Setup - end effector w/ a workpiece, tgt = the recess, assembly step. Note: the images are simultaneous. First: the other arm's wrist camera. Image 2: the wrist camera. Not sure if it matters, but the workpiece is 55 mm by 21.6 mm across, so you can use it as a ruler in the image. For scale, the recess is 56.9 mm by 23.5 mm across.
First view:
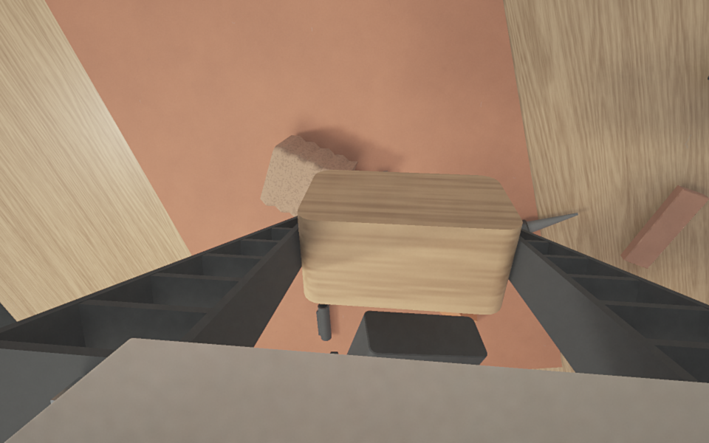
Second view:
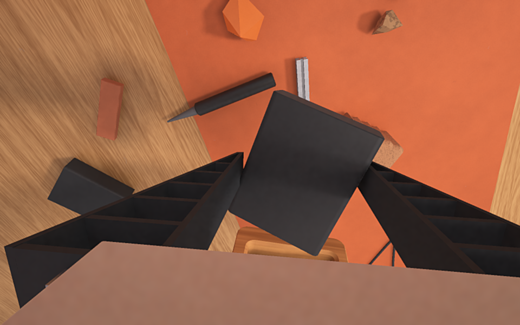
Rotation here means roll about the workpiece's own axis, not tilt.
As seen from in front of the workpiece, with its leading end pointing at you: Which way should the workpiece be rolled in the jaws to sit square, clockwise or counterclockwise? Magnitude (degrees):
clockwise, 10.9 degrees
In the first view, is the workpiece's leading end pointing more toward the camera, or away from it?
toward
